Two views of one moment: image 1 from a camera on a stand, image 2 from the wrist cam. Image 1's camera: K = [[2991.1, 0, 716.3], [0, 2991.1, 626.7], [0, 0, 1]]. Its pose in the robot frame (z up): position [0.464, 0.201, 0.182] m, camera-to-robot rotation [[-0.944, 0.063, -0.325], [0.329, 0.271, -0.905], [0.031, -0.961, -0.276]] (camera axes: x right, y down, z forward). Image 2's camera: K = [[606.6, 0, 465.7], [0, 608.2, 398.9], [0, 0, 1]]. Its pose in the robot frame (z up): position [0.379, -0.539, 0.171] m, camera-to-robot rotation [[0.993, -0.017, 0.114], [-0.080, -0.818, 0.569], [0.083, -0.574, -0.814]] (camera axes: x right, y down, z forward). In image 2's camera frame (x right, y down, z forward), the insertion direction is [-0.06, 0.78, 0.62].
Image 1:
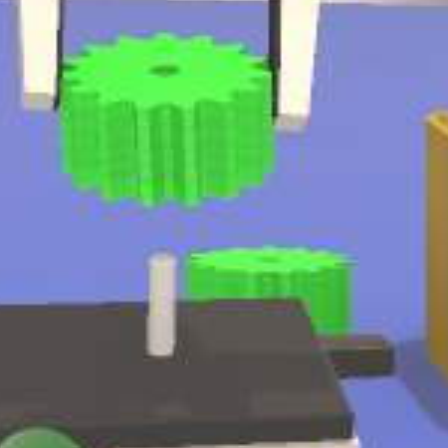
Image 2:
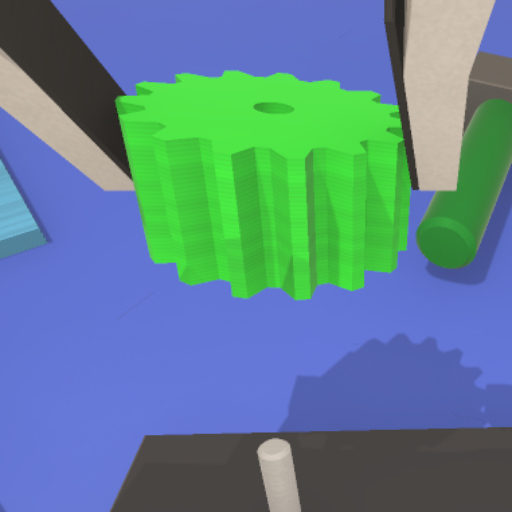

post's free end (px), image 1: [163, 257]
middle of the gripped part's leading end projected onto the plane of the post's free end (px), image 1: [165, 299]
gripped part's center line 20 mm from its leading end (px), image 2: [274, 118]
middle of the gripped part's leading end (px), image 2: [282, 235]
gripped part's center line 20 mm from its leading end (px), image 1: [165, 77]
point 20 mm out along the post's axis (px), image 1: [165, 176]
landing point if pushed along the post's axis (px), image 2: [302, 377]
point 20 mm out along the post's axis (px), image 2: [256, 357]
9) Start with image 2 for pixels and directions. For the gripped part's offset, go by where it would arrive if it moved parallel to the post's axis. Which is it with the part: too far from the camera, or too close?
Too far from the camera, 20.3 mm.
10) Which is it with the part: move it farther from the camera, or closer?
Move it closer to the camera, 20.3 mm.
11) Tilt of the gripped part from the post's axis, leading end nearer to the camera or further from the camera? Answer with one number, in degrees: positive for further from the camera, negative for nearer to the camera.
+2
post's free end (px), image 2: [273, 446]
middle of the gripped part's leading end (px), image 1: [169, 165]
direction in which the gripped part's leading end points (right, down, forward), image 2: [-0.13, 0.76, 0.63]
